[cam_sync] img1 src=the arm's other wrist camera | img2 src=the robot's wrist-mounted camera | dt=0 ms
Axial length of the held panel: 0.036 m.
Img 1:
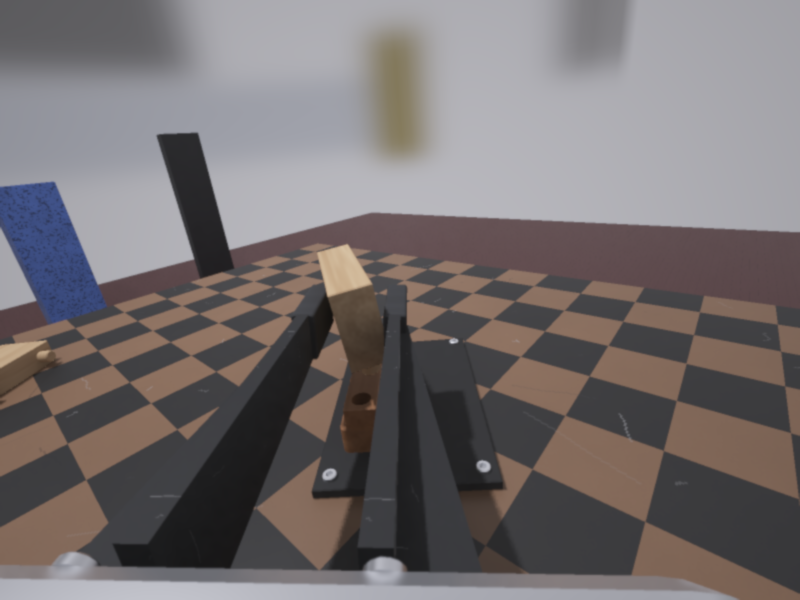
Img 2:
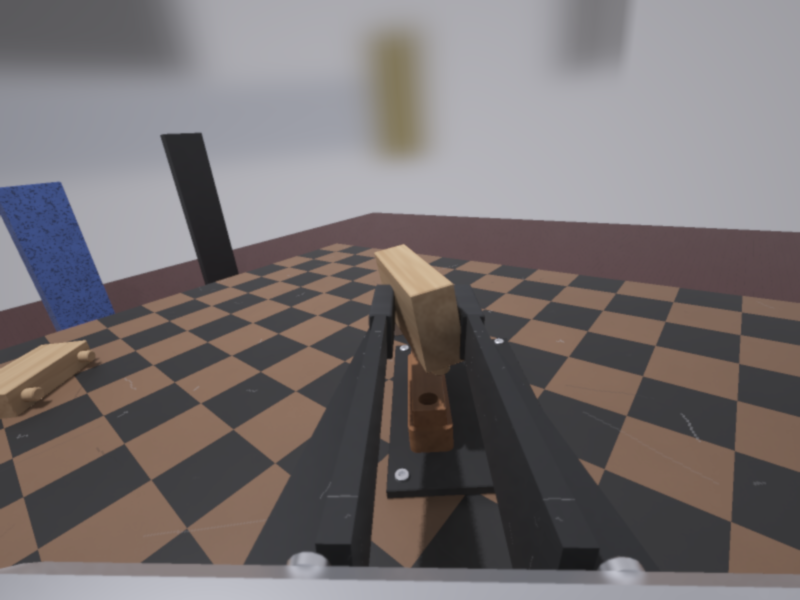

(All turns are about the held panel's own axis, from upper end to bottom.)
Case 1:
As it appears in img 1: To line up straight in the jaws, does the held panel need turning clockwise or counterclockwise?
clockwise

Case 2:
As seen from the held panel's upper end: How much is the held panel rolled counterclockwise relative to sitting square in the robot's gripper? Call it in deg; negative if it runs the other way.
16
